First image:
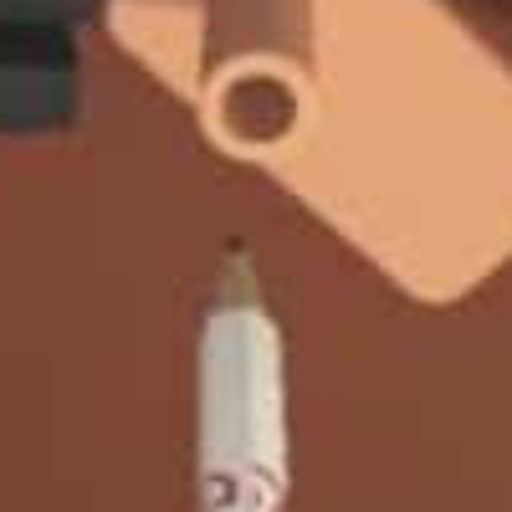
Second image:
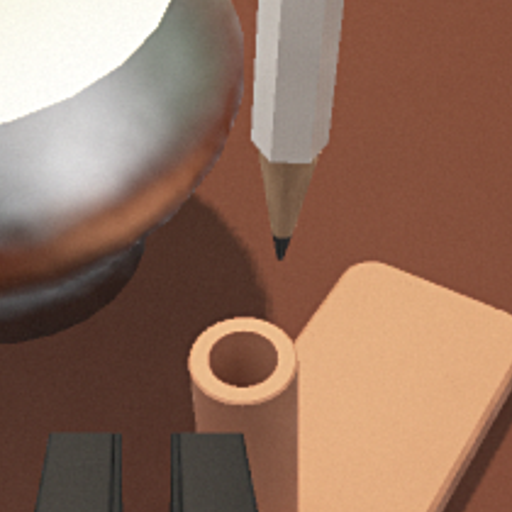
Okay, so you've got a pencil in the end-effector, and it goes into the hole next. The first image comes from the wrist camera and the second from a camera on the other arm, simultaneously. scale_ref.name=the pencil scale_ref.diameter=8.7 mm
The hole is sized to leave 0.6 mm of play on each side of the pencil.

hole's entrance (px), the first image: (258, 109)
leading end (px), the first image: (235, 235)
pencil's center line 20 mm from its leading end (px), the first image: (238, 342)
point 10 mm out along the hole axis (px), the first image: (258, 146)
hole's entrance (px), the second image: (243, 358)
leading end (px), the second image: (280, 258)
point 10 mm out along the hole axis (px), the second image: (240, 313)
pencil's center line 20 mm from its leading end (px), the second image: (290, 134)
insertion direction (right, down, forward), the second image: [0.10, 0.68, 0.73]
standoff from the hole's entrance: 23 mm
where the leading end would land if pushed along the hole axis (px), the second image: (282, 366)
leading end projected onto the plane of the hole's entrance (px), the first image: (237, 144)
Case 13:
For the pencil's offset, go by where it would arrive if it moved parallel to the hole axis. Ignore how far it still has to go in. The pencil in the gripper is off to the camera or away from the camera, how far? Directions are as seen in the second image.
To the camera, 2 mm.
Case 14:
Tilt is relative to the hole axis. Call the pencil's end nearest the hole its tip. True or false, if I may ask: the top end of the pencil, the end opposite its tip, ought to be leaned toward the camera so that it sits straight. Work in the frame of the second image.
True
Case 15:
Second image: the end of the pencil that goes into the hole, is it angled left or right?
left
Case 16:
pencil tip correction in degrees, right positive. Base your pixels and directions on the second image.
4
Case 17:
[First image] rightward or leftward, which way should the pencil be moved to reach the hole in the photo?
rightward
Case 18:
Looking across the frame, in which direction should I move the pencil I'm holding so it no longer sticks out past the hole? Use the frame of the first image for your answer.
To the right.
